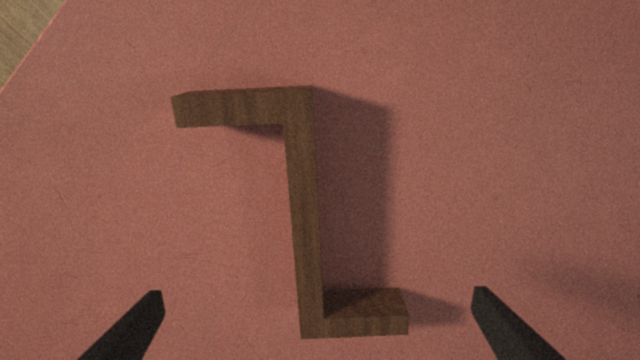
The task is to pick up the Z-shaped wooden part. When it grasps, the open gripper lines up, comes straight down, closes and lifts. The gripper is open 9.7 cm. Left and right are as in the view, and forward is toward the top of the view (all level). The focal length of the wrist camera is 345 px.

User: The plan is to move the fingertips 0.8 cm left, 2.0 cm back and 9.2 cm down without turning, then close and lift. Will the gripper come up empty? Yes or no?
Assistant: No

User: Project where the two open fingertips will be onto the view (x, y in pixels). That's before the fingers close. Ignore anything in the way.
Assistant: [219, 222] and [386, 221]

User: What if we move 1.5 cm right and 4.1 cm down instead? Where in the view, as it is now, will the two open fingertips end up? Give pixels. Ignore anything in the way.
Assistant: [239, 235] and [466, 232]

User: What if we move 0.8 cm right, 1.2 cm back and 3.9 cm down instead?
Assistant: [223, 261] and [447, 259]
